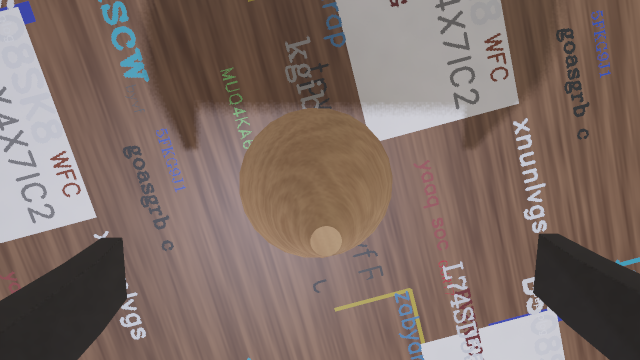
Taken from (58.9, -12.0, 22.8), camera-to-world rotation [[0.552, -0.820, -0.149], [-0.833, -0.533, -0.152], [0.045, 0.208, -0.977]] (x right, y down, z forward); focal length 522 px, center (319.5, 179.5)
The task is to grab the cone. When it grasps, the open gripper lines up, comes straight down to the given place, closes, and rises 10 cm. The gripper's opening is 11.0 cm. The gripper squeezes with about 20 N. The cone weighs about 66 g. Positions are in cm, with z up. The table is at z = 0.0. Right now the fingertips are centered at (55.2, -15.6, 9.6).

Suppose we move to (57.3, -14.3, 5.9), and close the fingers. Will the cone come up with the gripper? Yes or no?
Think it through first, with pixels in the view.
Open fingertips: (157, 150) and (492, 150)
Their height above the table: 5.9 cm
Way in: clear.
Between the pads: nothing. They close 0.4 cm to the side of it.
Answer: No

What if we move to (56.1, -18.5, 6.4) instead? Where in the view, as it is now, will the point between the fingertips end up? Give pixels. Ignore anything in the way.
(415, 252)

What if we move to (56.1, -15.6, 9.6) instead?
(354, 237)

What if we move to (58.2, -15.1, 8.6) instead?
(377, 155)

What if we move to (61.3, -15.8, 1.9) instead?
(410, 72)

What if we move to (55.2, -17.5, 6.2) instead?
(373, 257)

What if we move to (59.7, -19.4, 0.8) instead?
(449, 151)
